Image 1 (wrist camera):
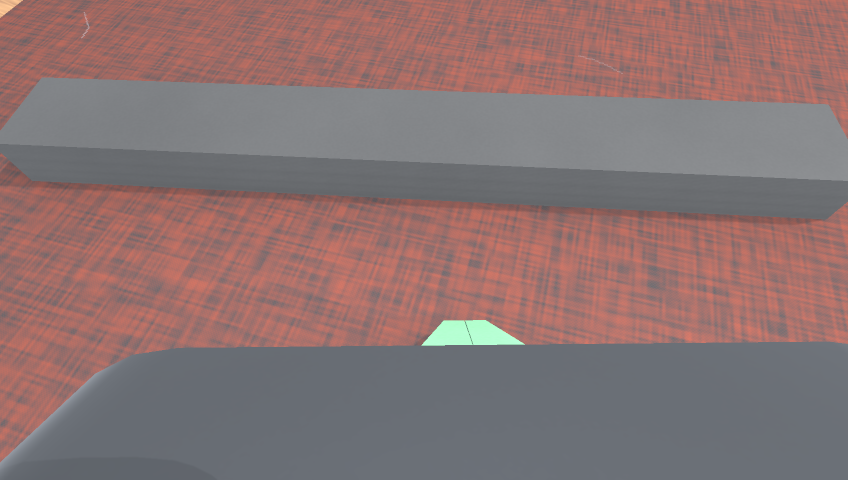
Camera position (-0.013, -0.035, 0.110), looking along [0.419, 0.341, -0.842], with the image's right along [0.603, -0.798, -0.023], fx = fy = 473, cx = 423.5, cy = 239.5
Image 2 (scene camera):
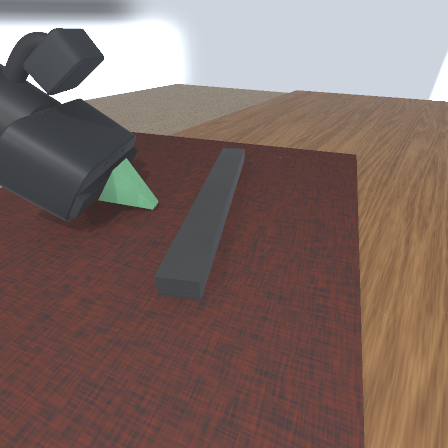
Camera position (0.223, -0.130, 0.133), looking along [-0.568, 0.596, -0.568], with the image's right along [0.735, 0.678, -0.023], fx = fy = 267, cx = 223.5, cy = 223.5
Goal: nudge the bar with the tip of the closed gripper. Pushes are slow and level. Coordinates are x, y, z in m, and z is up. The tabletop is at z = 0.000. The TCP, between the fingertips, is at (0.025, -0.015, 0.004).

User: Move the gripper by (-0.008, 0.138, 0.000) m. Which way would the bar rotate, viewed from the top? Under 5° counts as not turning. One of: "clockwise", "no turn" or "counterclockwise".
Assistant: clockwise

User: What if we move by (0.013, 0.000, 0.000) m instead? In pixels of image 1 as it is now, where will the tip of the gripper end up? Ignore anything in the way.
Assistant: (494, 287)

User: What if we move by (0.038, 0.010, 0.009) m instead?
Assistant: (517, 182)

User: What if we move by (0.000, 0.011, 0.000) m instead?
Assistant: (426, 302)

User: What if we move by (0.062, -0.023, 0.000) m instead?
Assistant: (660, 204)
